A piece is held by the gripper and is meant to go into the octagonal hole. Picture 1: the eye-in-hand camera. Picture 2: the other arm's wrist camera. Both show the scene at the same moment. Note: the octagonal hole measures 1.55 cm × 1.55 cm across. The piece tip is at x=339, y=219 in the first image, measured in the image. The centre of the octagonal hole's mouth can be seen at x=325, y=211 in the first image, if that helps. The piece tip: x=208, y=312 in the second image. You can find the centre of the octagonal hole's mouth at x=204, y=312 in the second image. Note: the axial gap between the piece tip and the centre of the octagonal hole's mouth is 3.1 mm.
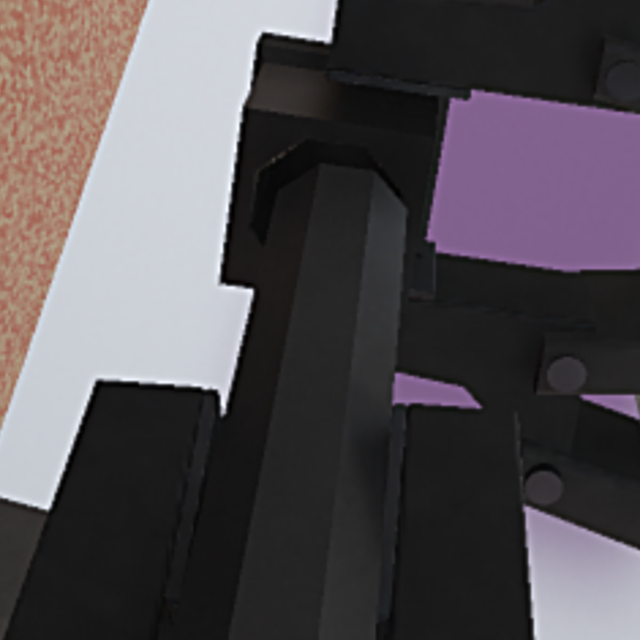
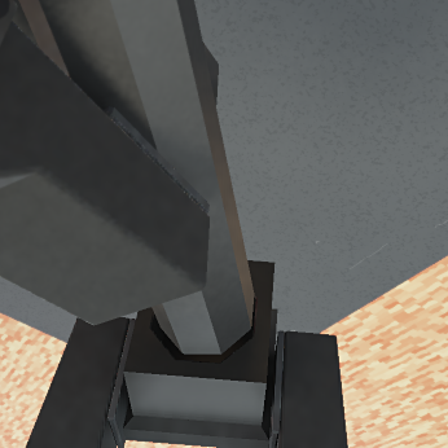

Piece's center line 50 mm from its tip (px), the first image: x=278, y=608
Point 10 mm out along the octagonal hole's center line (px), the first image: x=314, y=253
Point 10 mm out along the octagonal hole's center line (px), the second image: x=204, y=277
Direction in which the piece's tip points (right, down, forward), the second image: [0.08, 0.70, 0.71]
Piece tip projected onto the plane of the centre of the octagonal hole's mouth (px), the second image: x=209, y=323
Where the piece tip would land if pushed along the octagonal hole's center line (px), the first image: x=342, y=207

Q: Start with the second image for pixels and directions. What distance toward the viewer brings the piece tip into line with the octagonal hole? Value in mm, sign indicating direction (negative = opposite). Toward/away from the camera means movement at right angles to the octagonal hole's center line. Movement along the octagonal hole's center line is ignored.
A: -2

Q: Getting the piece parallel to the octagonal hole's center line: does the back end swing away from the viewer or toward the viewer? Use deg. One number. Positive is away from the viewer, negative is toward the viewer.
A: +1

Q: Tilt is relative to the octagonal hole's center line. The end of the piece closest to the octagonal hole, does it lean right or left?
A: It leans right.

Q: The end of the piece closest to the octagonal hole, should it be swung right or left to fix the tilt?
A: It should be swung left.

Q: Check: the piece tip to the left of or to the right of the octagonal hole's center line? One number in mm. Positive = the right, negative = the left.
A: +1
